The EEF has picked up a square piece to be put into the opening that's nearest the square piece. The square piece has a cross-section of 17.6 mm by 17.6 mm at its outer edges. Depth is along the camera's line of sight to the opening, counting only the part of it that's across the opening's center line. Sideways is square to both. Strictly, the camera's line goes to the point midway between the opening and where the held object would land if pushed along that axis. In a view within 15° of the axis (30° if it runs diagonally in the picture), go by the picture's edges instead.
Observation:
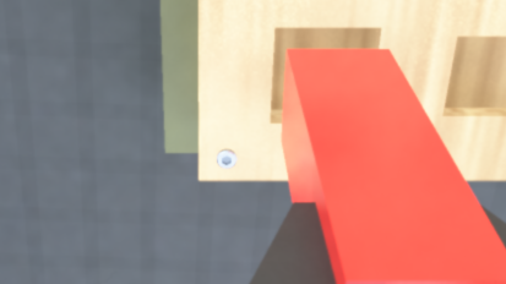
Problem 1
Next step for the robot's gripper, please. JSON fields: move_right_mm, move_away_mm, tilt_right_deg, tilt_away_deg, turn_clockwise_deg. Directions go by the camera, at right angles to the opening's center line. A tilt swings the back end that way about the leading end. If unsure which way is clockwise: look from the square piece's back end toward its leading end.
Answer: {"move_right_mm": -0.5, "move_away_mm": -0.1, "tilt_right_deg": 0, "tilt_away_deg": 0, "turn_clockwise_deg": 0}

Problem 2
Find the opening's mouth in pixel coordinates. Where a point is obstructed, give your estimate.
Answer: (323,77)

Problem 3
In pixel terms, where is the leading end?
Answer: (333,96)

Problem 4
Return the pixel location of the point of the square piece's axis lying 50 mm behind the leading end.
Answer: (392,265)

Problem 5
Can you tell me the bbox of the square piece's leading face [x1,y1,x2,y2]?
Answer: [280, 48, 389, 140]

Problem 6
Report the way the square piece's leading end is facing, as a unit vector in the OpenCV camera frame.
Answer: [0.00, -0.54, 0.84]

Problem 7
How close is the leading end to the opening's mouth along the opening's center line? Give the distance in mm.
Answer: 9 mm

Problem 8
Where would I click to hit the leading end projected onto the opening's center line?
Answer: (330,96)

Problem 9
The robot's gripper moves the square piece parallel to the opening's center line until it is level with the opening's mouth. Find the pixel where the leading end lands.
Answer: (326,77)

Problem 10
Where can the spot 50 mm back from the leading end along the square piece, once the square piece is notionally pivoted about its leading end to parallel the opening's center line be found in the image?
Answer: (392,265)
